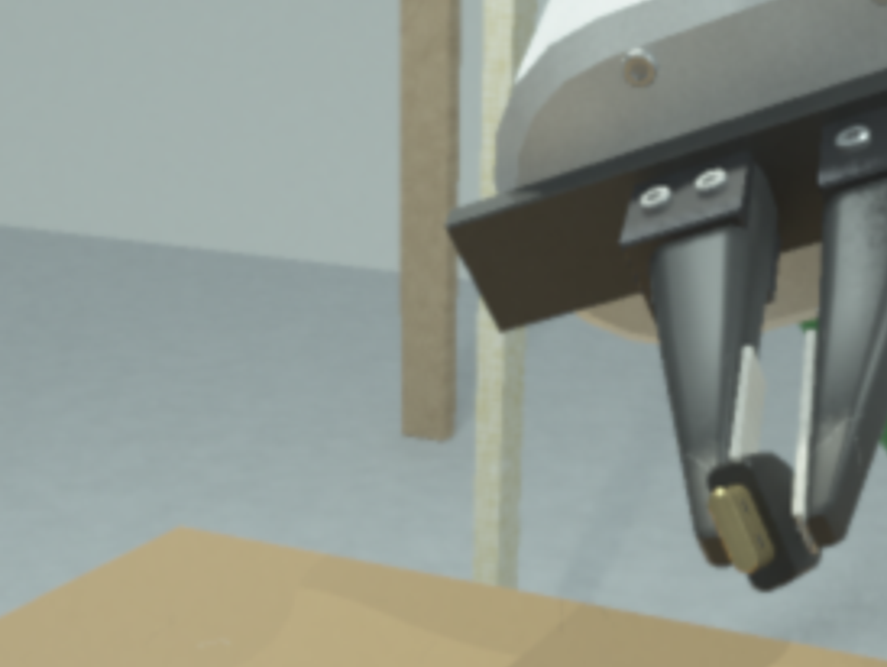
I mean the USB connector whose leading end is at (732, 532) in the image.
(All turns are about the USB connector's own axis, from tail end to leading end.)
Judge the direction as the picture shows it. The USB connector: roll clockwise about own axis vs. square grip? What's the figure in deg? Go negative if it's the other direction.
-12
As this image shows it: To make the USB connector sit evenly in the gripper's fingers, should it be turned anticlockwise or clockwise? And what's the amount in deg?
12° clockwise
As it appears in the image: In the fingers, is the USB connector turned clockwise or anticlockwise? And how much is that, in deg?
12° anticlockwise
